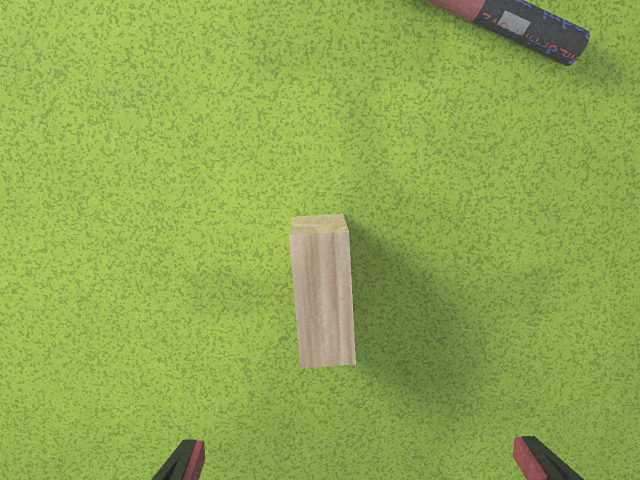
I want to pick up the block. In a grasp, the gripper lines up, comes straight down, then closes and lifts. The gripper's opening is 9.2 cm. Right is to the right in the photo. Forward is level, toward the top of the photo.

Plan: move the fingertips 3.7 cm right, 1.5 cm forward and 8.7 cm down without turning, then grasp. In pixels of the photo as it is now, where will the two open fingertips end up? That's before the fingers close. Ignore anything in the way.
(323, 295) and (520, 294)

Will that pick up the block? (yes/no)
no

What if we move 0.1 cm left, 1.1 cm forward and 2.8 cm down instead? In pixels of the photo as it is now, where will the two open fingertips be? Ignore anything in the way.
(217, 367) and (481, 365)

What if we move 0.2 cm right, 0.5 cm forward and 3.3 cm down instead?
(228, 376) and (481, 374)
